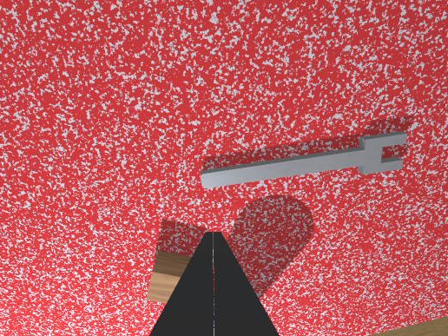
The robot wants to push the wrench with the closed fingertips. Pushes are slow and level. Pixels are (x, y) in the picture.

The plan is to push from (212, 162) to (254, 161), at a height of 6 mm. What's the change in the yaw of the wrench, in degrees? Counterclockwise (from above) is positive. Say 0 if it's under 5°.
0
